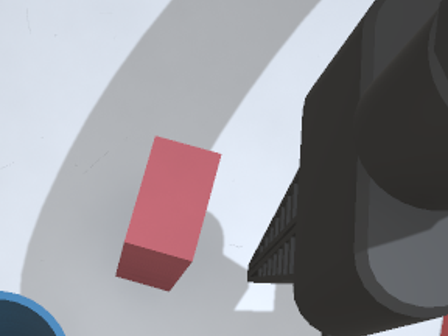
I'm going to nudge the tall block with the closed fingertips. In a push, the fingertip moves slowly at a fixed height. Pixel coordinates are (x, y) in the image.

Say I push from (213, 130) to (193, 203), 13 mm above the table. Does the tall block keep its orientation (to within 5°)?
No.
